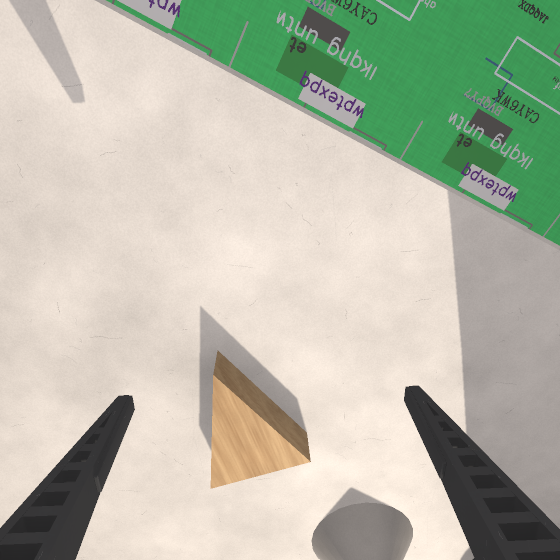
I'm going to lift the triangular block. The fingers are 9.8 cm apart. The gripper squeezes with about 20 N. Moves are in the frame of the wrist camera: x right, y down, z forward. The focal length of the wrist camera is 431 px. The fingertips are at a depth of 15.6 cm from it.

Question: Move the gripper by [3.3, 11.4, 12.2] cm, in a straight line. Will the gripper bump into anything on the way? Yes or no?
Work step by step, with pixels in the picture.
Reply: Path of the gripper's tip: [270, 397] to [325, 522]
Height above the table: 7.8 cm to 1.3 cm
Nothing is in the way.
Answer: No
